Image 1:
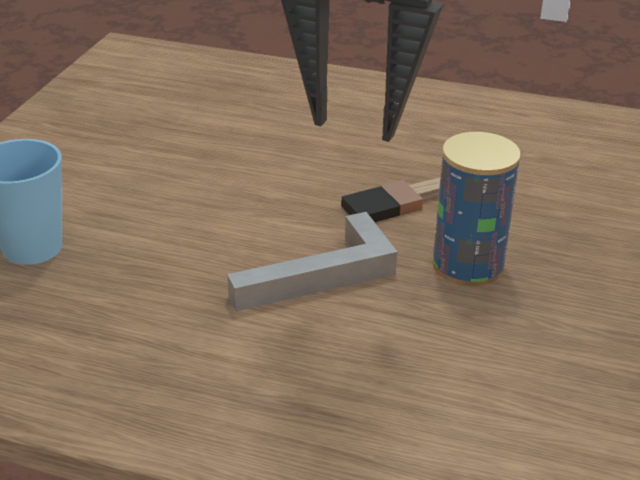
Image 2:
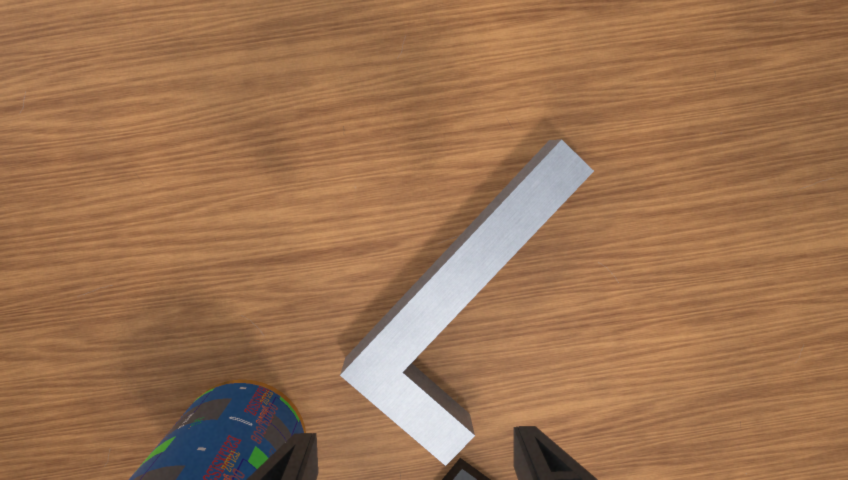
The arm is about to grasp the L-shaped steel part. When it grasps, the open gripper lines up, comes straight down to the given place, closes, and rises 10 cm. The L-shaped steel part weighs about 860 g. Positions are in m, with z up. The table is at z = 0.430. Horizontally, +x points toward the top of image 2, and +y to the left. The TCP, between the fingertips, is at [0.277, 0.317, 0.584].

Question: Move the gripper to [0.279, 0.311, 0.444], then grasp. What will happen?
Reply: It swings in the fingers, since they grip too far from its center of mass.
